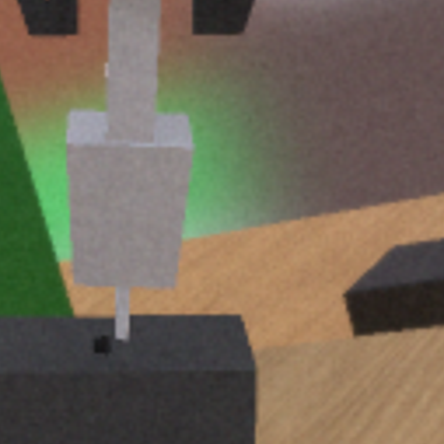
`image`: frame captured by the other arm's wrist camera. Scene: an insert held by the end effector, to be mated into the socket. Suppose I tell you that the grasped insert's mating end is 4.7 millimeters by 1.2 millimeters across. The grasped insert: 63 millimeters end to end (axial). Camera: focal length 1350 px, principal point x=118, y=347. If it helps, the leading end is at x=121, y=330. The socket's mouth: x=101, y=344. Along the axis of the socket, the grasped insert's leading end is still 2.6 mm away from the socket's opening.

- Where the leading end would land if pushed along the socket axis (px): x=121, y=356
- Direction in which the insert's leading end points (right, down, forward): [-0.03, 0.91, 0.42]
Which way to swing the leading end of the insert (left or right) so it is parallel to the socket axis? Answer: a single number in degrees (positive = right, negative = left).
2
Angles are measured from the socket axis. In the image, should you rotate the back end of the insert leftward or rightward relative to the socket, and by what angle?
Leftward, 2°
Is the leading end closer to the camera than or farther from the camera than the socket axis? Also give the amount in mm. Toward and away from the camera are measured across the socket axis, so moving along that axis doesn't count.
3 mm closer
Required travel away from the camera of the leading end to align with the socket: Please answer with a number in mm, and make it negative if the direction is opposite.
3
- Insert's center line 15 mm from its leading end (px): x=127, y=179
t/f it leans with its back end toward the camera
true
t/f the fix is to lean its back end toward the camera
false
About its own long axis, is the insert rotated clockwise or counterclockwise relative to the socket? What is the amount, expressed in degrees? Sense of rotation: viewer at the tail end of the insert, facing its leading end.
Hard to tell from this view: somewhere between 19° clockwise and 15° counterclockwise. I'd look again from closer, or from another side.
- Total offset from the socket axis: 4 mm
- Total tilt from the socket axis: 5°
